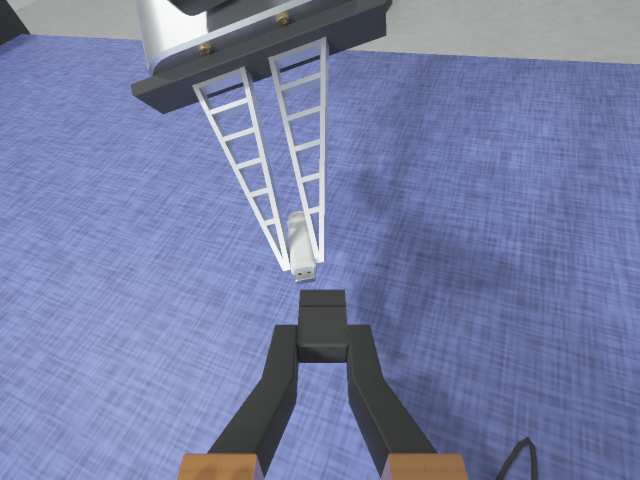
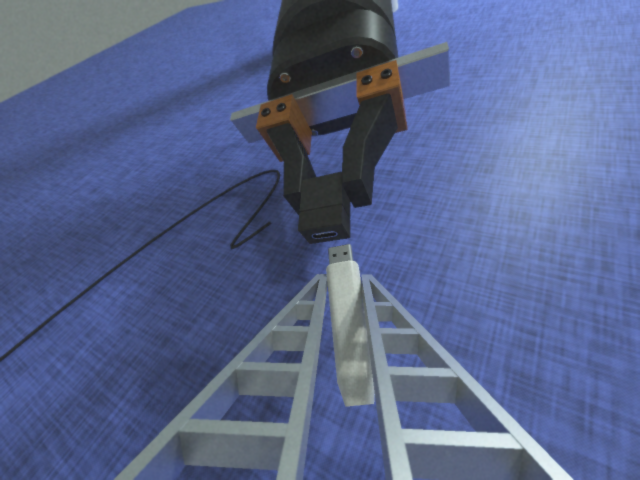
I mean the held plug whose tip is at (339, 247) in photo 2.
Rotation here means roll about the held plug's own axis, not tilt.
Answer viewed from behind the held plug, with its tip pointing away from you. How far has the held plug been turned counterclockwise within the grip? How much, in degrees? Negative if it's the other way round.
10.7
